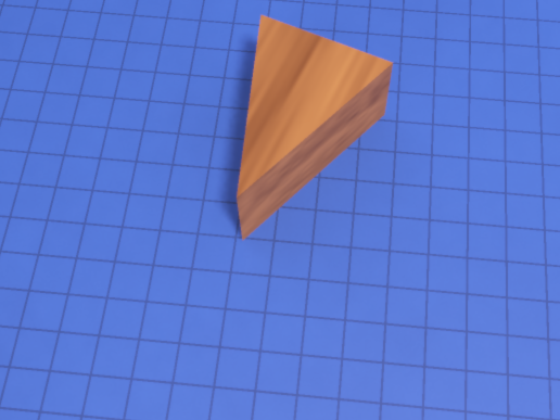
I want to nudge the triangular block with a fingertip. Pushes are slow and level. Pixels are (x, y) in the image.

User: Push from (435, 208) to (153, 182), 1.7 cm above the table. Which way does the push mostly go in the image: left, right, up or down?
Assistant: left

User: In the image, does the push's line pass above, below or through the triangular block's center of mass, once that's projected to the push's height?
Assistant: Below it

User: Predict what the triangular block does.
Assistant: It slides, and turns clockwise by about 35° (seen from above).
